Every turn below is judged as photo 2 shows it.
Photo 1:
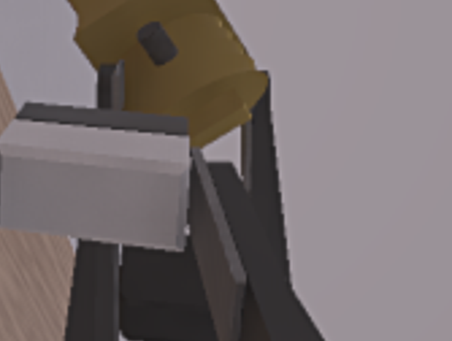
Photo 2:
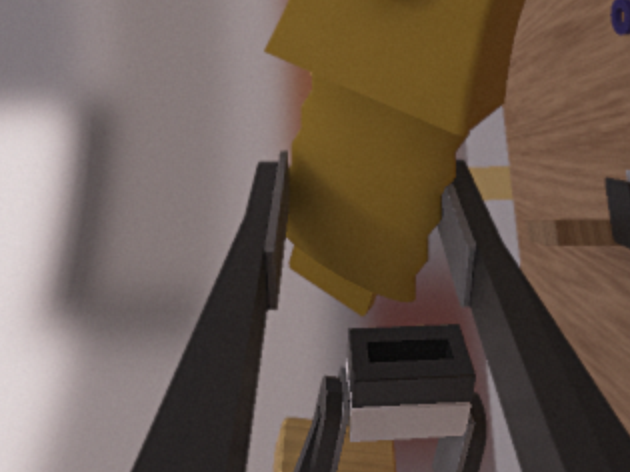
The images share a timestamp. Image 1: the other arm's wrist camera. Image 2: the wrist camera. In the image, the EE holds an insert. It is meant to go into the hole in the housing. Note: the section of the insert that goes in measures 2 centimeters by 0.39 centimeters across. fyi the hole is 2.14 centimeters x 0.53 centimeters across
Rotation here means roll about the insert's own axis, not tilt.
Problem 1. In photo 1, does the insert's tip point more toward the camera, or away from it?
toward
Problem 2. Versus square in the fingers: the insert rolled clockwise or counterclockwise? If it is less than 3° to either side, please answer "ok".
clockwise
